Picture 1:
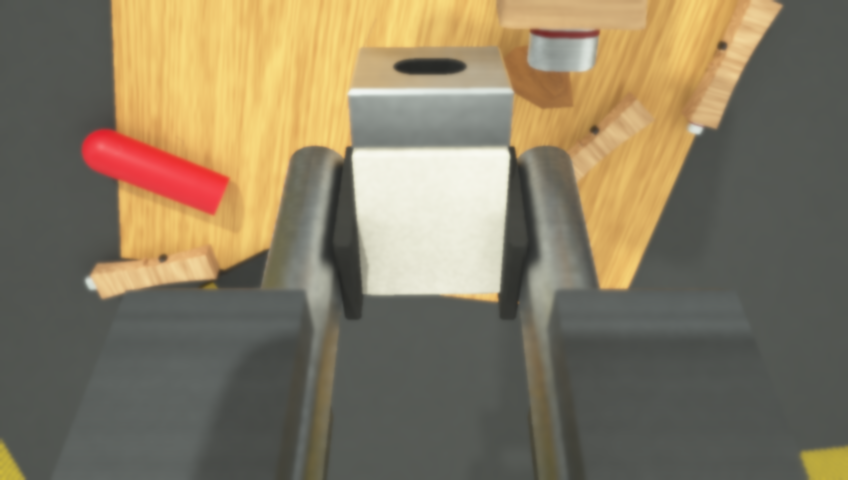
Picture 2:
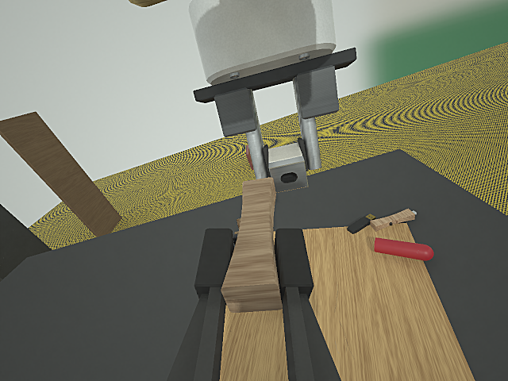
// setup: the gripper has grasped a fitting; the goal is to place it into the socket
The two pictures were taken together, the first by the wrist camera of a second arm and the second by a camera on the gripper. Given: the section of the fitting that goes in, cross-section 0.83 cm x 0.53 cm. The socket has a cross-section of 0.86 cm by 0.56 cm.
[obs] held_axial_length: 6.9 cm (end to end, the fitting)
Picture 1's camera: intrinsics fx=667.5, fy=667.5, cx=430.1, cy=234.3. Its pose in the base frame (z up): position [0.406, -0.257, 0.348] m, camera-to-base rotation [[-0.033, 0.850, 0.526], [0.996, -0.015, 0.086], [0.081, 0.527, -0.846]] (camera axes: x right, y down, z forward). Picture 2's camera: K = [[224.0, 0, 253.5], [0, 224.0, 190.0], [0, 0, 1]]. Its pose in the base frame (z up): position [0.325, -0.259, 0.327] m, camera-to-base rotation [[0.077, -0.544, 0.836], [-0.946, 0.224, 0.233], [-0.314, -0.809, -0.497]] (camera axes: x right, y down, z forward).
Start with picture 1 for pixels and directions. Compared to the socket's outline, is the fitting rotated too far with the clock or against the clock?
with

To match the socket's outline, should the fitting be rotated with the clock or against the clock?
against

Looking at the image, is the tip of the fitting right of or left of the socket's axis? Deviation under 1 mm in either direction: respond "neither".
right

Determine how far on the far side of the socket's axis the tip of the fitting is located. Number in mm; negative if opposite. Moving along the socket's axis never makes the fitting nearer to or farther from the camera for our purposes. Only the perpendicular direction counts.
2

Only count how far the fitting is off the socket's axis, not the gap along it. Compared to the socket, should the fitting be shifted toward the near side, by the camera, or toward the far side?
Toward the near side, 2 mm.

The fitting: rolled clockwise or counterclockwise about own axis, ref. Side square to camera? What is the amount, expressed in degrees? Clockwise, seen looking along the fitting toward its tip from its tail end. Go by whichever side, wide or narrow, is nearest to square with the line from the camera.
counterclockwise, 9°

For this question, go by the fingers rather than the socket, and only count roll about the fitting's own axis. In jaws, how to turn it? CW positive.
+11°

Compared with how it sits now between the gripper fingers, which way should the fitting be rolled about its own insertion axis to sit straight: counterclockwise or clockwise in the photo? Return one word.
clockwise
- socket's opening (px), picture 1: (429,66)
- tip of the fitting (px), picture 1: (560,64)
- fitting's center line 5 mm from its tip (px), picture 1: (565,23)
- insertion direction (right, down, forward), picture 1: [0.00, 0.83, 0.55]
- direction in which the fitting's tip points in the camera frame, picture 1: [0.00, 0.83, 0.55]
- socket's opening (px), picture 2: (289,177)
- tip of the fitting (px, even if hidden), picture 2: (259,183)
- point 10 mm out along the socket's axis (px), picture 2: (290,187)
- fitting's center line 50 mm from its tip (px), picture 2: (255,250)
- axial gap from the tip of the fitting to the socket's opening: 0 mm
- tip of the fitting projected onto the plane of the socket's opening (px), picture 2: (259,183)
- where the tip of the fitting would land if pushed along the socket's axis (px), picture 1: (560,65)
